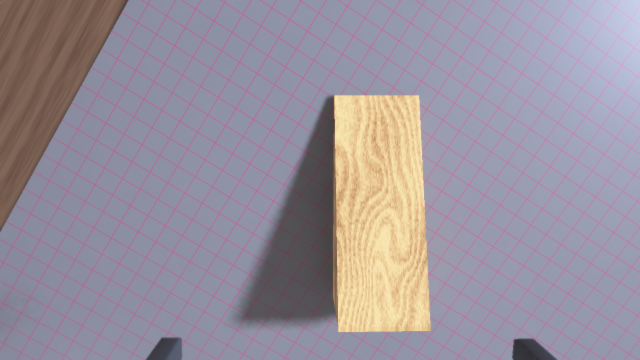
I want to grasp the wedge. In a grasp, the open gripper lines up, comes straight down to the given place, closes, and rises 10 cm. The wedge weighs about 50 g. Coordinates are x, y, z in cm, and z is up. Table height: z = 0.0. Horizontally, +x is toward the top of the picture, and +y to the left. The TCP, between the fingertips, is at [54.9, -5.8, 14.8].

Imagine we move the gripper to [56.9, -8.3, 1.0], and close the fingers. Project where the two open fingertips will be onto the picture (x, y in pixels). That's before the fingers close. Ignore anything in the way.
[305, 154] and [449, 156]

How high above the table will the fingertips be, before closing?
1.0 cm

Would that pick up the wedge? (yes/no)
yes

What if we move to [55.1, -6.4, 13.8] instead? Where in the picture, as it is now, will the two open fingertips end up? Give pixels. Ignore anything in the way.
[220, 315] and [521, 317]

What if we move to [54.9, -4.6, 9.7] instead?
[182, 262] and [406, 264]

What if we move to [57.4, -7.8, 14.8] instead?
[284, 222] and [626, 226]

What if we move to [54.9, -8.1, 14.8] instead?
[298, 345] and [624, 347]

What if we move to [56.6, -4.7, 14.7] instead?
[120, 263] and [460, 266]

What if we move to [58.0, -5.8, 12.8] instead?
[196, 173] and [486, 177]
